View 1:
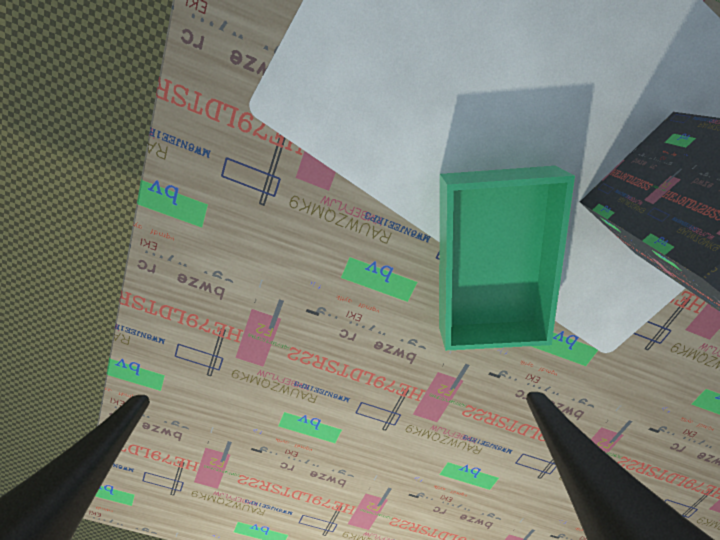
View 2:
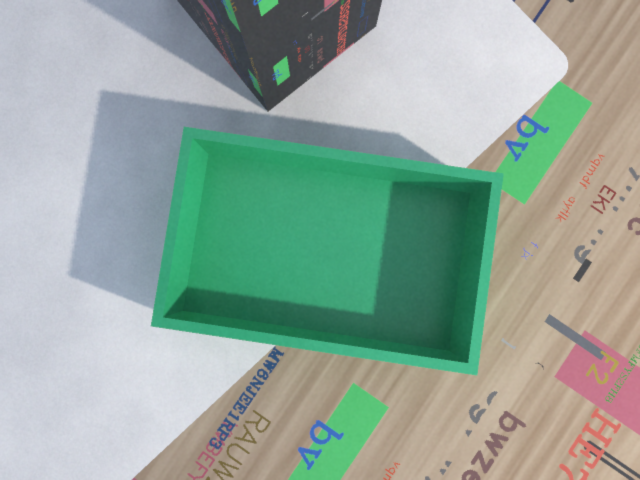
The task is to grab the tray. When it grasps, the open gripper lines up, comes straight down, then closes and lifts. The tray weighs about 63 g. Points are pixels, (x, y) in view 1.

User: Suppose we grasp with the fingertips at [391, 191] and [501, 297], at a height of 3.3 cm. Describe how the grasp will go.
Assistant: The fingers miss it, and close on air.
